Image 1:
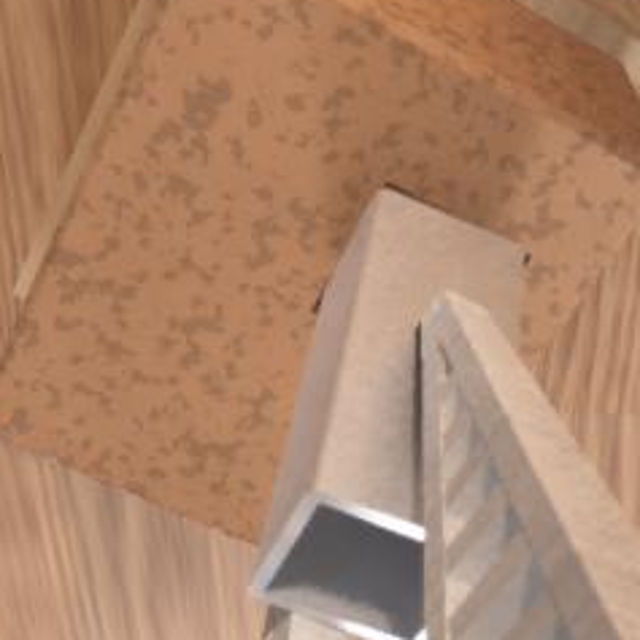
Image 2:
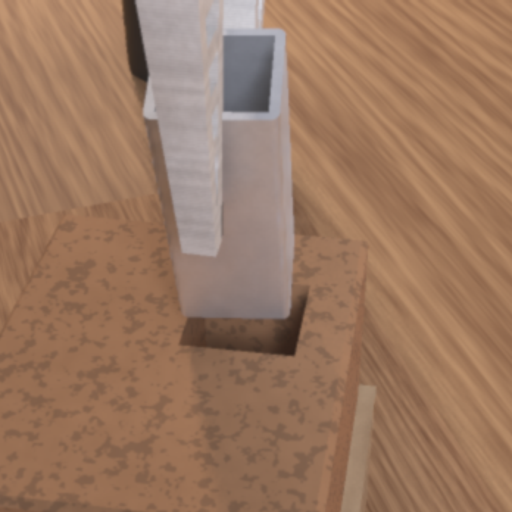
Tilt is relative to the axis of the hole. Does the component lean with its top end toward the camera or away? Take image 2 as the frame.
toward

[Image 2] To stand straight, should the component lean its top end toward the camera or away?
away

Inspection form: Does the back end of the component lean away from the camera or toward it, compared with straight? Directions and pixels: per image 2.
The back end leans 14° toward the camera.

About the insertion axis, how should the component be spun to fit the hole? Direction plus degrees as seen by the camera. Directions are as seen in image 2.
CW 5°

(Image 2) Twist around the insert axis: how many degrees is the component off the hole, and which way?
5°, counterclockwise

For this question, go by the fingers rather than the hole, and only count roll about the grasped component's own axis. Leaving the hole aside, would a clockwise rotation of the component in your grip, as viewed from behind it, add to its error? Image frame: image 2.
No

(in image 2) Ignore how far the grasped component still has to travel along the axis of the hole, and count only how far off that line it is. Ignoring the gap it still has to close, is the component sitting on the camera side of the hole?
No

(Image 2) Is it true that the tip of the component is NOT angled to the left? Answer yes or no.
yes

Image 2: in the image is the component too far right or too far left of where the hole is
too far left

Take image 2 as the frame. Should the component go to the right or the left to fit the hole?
It should go to the right.
